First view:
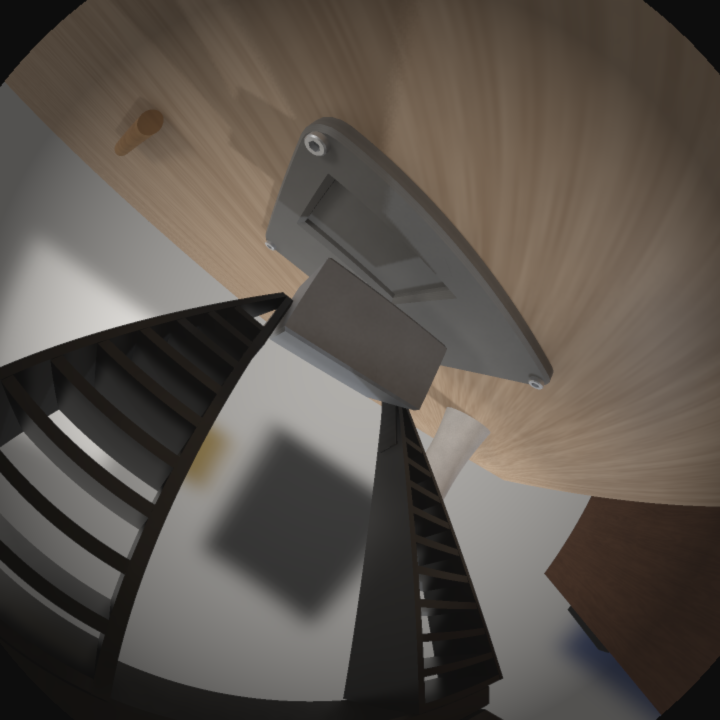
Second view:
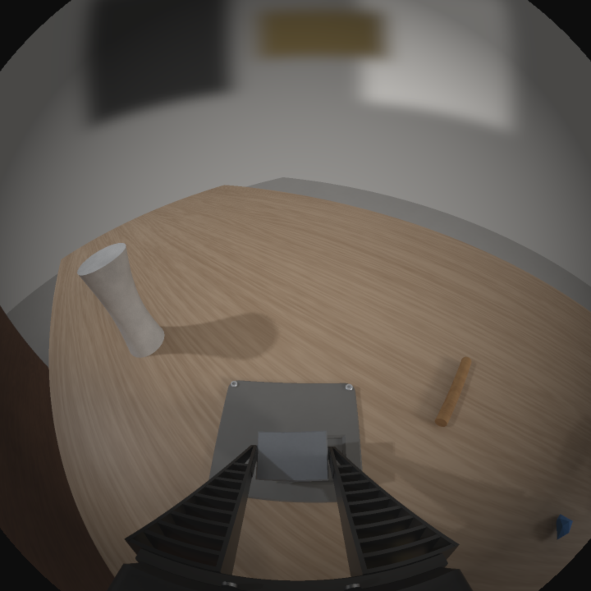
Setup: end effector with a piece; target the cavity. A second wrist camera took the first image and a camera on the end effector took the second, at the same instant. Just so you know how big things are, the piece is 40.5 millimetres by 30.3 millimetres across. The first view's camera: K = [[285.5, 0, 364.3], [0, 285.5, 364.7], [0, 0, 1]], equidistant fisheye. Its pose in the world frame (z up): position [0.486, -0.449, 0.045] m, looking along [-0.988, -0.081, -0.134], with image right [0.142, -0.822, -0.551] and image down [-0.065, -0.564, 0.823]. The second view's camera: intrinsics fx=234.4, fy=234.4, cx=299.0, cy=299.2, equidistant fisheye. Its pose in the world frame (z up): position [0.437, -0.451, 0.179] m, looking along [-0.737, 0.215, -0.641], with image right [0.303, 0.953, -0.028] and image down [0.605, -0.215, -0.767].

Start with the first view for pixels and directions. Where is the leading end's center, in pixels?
(368, 312)

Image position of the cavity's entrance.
(367, 253)

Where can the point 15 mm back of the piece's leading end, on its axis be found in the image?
(344, 355)

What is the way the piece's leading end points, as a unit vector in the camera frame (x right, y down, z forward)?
[0.46, -0.87, 0.20]

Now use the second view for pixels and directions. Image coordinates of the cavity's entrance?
(312, 459)

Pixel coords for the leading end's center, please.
(295, 459)

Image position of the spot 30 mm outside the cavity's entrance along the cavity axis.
(312, 450)

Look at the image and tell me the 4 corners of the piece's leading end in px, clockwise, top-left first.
(266, 438), (325, 437), (327, 479), (265, 479)

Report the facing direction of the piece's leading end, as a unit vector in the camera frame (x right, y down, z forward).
[0.10, 0.70, 0.71]

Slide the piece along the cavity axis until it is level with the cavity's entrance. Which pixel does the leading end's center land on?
(296, 463)

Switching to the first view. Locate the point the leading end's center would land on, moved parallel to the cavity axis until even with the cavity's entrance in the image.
(396, 273)

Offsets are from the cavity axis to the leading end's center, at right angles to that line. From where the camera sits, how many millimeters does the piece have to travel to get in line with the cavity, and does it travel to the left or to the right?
11 mm, to the left

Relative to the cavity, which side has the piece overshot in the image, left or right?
Right

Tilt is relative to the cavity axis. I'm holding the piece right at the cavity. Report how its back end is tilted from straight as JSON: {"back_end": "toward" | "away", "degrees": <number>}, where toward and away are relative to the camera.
{"back_end": "toward", "degrees": 4.6}

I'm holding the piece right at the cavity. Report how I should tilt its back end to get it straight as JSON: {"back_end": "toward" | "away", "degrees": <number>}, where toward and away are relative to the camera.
{"back_end": "away", "degrees": 4.6}

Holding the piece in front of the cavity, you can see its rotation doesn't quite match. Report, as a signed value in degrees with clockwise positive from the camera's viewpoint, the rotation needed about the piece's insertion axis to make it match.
+2.2 degrees

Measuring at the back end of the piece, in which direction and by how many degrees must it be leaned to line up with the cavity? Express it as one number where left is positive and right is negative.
+5.2°

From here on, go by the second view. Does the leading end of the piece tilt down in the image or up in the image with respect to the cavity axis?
Up

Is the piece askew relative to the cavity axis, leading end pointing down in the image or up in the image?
Up
